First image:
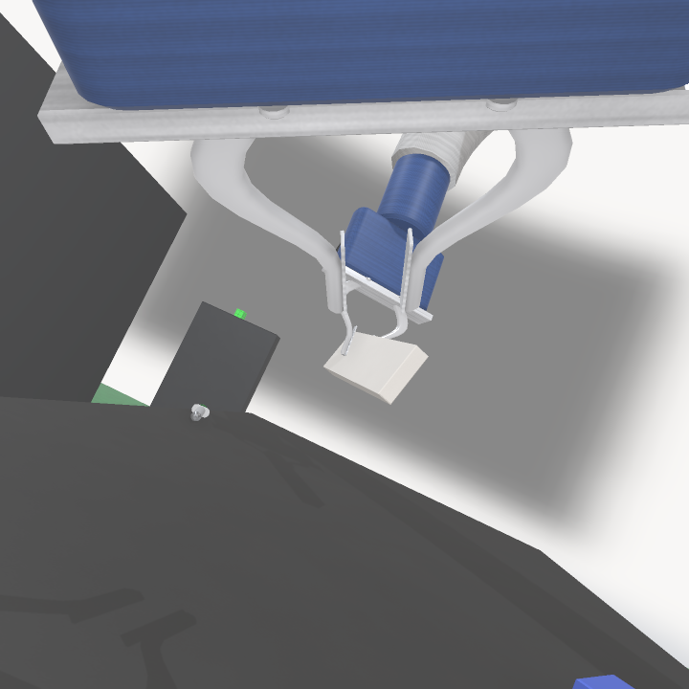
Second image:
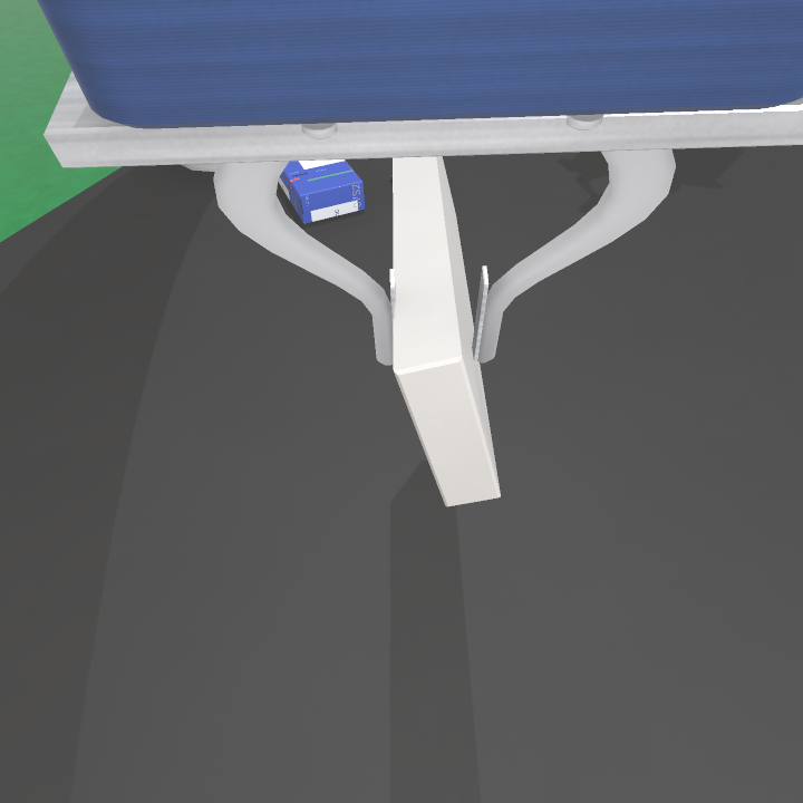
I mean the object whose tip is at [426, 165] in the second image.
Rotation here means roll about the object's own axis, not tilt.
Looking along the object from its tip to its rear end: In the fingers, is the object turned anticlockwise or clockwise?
Clockwise
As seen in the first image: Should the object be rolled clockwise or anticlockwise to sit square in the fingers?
Anticlockwise
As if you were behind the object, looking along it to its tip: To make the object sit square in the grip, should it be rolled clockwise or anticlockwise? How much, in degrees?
Clockwise, 14 deg
